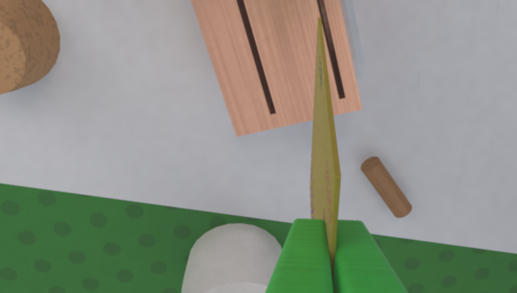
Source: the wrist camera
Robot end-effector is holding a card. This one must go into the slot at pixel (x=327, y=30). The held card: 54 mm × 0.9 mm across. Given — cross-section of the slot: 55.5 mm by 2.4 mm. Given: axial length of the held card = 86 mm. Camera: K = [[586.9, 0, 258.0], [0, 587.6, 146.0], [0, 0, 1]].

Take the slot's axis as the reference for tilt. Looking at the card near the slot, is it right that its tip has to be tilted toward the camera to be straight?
Yes
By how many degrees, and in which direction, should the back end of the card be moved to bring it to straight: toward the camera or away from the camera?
3°, away from the camera
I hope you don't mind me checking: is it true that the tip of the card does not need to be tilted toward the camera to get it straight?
No
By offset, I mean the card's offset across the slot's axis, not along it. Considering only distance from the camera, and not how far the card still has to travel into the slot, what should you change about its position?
Move it closer to the camera
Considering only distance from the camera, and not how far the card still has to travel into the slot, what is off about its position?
It is too far from the camera
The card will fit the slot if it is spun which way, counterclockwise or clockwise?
counterclockwise
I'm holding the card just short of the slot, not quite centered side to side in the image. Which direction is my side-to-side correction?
Rightward.
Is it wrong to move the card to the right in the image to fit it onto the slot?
No
